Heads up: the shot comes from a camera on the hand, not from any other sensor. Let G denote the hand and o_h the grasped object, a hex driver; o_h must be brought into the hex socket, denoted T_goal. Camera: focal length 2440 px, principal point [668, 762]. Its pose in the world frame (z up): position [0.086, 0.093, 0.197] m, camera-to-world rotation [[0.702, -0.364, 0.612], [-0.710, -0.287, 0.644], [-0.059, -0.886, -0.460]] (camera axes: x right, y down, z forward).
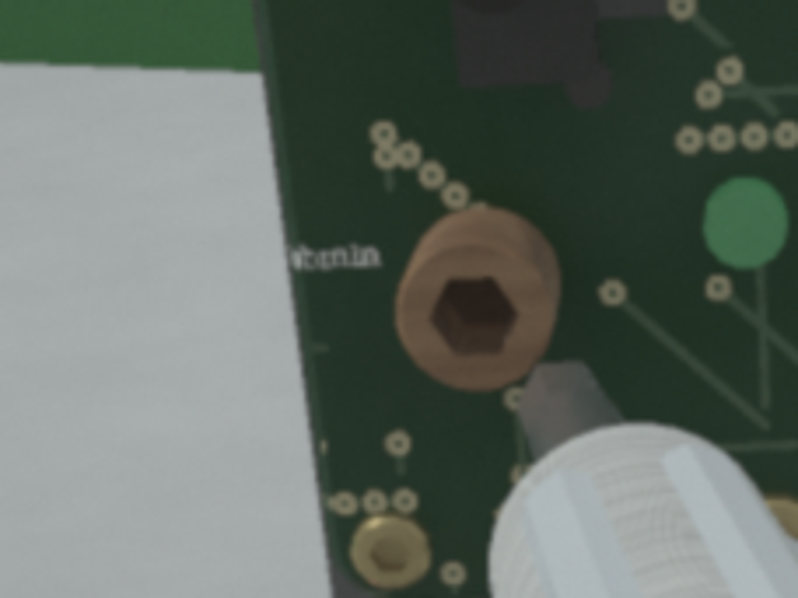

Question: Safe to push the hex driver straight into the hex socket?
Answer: No. Tilt the hex driver's tail end 8° to the left and 8° further from the camera, pivoting on its leading end. Shift the hex driver 8 mm to the left and 2 mm nearer to the camera. Then push it straight in.

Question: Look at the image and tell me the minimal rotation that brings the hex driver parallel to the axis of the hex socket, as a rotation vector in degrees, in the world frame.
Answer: [3, -3, -10]

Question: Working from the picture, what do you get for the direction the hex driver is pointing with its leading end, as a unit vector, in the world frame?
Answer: [0.59, 0.80, -0.08]

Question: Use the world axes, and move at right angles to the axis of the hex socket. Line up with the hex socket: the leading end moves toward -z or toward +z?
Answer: +z

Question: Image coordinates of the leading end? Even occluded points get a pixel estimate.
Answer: [561, 401]

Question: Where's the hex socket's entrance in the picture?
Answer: [474, 316]

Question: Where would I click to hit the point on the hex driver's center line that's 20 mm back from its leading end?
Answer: [593, 474]

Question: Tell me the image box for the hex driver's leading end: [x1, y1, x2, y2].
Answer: [523, 366, 598, 435]

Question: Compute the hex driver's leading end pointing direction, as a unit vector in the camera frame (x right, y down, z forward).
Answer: [-0.15, -0.38, 0.91]

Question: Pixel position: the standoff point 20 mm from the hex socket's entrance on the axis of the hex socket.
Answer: [444, 405]

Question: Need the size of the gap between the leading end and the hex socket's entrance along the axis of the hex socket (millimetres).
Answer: 8

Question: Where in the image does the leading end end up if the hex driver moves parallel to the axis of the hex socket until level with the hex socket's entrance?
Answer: [568, 367]
